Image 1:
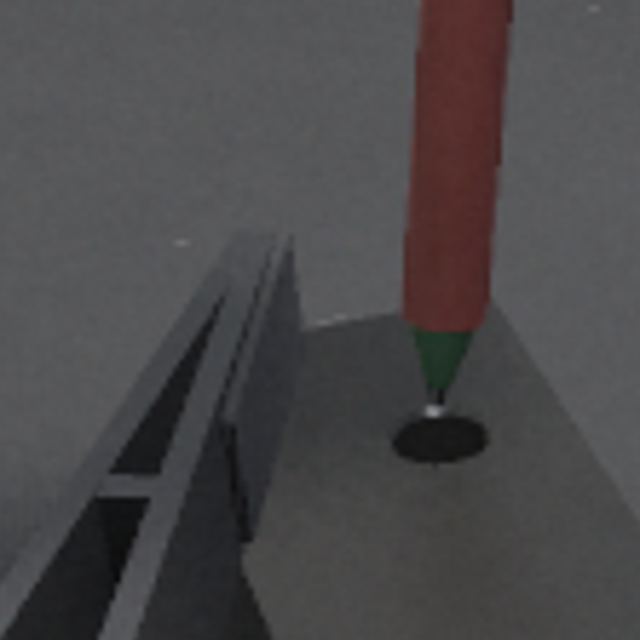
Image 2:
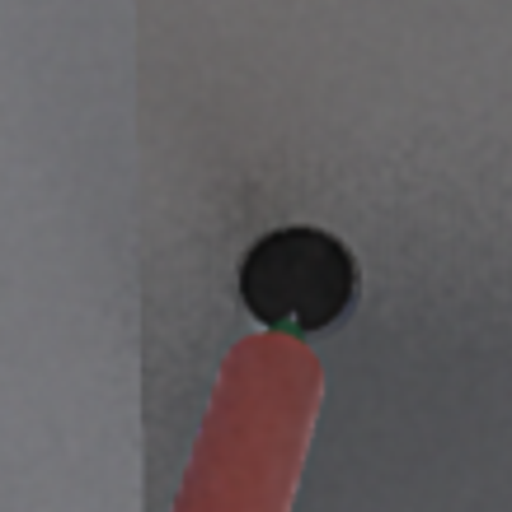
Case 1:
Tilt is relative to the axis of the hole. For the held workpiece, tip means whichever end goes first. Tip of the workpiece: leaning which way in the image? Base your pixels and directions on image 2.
Right

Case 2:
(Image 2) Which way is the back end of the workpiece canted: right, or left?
It's canted left.

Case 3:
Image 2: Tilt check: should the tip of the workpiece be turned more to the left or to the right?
left

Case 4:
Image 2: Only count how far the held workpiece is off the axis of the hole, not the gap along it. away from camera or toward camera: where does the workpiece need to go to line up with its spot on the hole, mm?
toward camera, 2.2 mm

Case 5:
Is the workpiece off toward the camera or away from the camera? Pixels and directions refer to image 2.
away from the camera

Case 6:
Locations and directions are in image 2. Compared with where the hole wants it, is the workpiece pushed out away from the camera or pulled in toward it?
Pushed out
